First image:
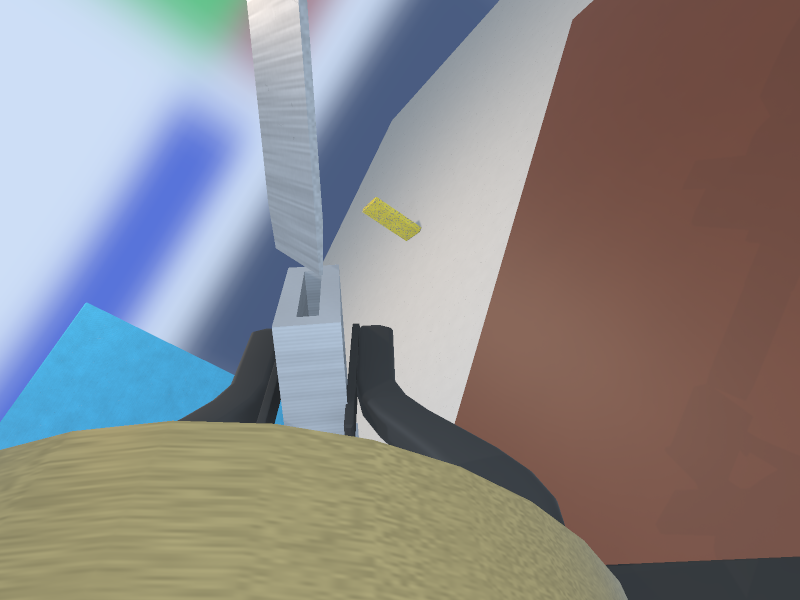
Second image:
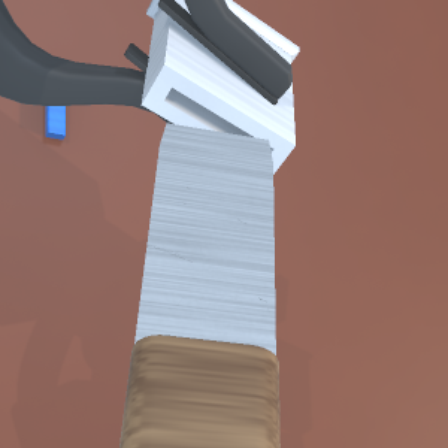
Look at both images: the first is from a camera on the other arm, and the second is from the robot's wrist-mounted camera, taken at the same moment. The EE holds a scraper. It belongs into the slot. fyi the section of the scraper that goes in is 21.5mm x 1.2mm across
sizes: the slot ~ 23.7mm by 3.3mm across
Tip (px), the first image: [297, 260]
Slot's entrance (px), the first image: [310, 290]
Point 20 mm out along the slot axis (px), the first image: [299, 170]
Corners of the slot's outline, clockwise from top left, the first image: [304, 271], [321, 270], [318, 315], [296, 317]
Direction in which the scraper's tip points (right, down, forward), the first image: [0.02, 0.94, 0.34]
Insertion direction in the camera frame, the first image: [0.03, 0.94, 0.34]
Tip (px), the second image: [218, 132]
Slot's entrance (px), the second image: [220, 125]
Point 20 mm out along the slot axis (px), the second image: [218, 185]
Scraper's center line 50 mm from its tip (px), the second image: [208, 315]
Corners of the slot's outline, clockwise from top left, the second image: [171, 87], [274, 149], [265, 160], [163, 100]
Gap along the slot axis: 5.9 mm
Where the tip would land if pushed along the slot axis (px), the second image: [219, 116]
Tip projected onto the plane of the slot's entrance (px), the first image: [300, 294]
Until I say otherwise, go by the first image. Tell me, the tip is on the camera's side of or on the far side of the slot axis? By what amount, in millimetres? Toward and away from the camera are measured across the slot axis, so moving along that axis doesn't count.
Camera's side, 1.2 mm
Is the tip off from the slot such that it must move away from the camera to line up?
Yes
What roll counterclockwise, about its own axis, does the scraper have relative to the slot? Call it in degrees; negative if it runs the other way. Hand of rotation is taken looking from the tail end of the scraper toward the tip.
24
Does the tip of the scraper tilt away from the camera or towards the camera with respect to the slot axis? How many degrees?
0°
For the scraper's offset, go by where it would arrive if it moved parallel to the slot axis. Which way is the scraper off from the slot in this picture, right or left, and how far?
Left, 1.7 mm
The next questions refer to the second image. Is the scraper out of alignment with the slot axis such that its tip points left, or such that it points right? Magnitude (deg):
0°
